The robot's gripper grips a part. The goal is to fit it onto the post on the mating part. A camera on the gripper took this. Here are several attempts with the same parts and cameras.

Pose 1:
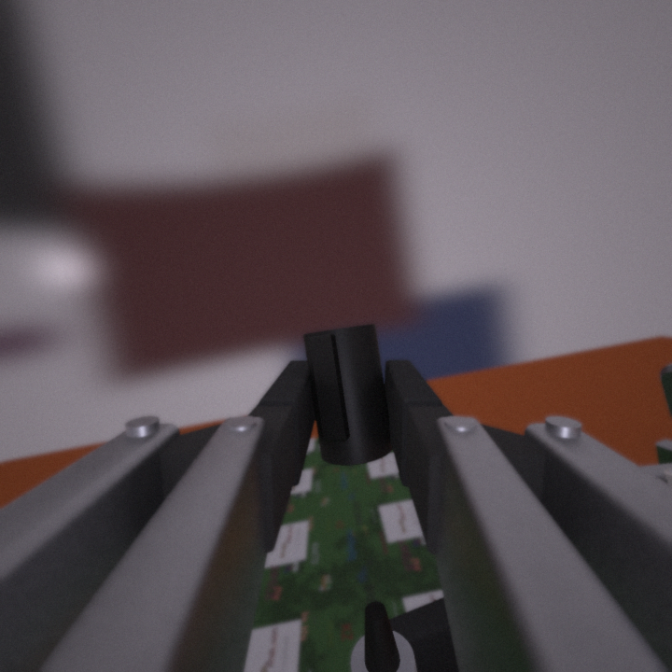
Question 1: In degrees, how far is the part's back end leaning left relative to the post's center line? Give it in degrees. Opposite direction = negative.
0
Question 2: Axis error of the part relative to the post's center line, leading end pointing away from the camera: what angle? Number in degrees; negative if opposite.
-6
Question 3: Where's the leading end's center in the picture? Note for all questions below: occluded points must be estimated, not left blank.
[357, 451]
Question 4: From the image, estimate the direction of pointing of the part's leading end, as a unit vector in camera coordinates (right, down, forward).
[0.15, 0.99, 0.00]
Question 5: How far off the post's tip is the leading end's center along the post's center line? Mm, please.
22.3 mm

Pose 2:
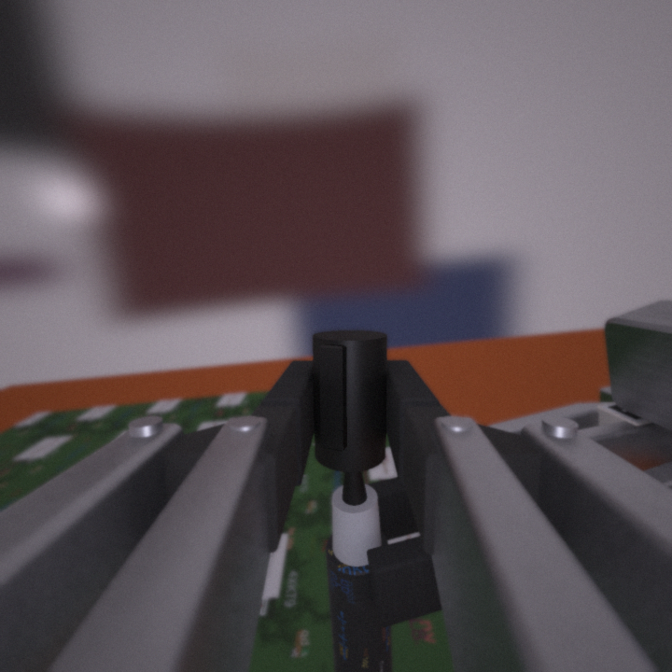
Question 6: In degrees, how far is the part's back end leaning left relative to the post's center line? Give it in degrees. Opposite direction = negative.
-3
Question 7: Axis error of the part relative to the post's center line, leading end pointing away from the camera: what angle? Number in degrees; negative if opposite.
-4
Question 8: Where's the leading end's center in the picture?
[350, 454]
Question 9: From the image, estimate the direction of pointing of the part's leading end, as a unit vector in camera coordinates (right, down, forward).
[0.01, 0.99, 0.15]
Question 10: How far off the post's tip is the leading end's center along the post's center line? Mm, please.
3.8 mm

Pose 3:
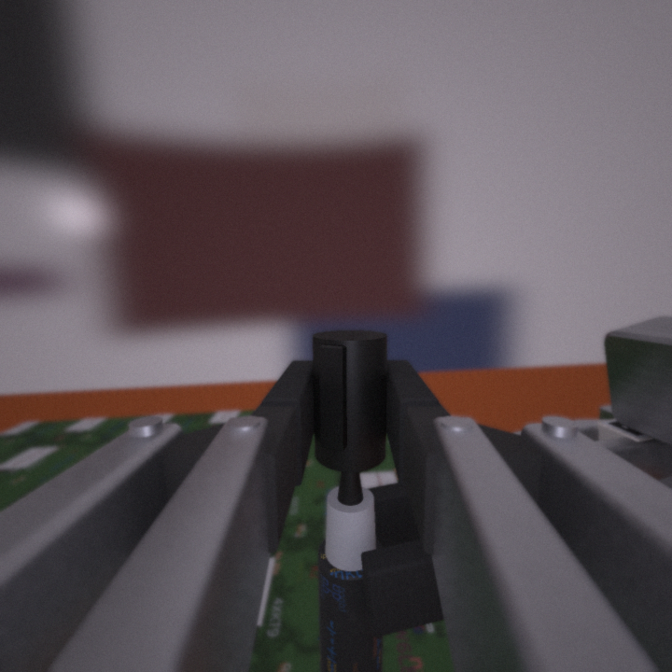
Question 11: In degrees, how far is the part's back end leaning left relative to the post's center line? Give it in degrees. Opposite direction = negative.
0
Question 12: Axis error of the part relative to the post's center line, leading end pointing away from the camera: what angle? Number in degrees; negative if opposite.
0
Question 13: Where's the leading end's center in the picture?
[350, 454]
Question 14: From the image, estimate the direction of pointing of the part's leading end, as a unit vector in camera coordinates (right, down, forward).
[0.01, 0.99, 0.15]
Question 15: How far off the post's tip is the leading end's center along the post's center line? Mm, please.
2.0 mm

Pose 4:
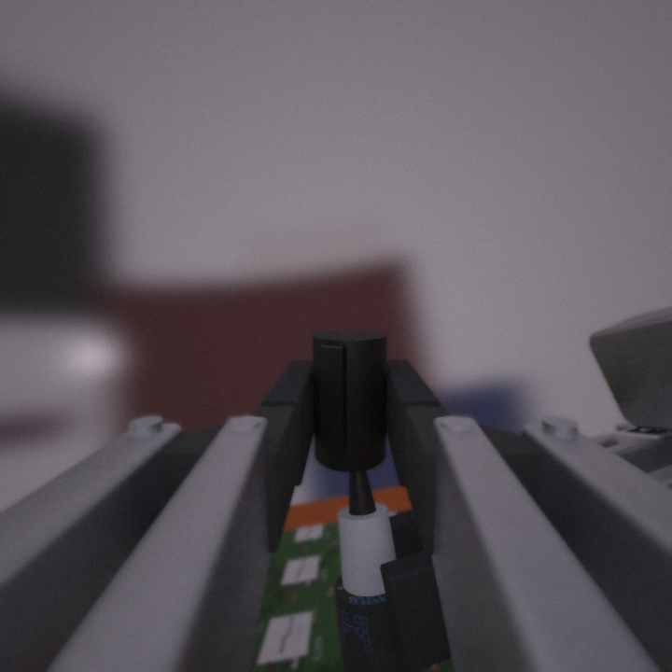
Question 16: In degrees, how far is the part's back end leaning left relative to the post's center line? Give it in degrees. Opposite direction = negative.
-6
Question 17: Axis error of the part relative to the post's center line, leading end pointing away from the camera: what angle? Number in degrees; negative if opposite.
18
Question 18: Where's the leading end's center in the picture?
[350, 454]
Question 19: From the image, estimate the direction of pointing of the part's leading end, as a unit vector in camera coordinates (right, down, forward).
[0.01, 0.99, 0.15]
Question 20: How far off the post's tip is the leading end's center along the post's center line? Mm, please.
3.3 mm

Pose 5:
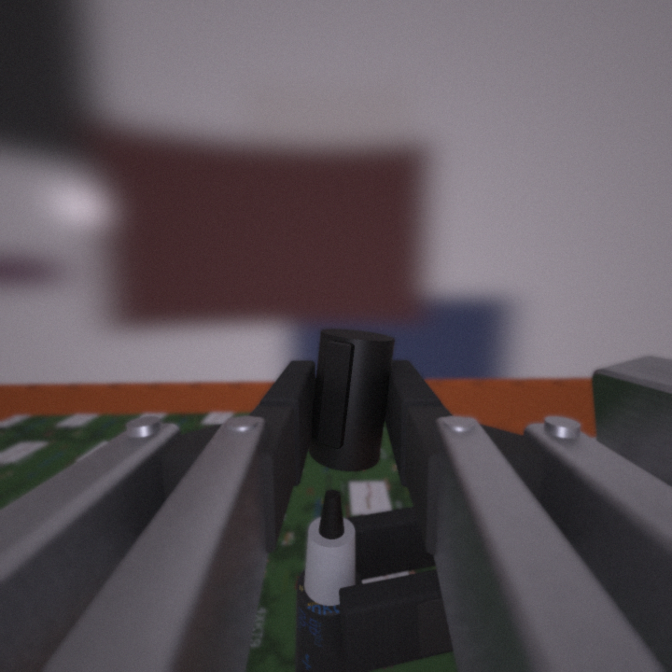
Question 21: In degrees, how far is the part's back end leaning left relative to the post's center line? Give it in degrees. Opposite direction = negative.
-4
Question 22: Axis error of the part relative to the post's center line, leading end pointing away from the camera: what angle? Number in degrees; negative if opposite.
0
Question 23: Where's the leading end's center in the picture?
[344, 453]
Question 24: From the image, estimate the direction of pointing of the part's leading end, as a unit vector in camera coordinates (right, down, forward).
[-0.11, 0.99, 0.13]
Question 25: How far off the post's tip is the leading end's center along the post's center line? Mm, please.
11.6 mm
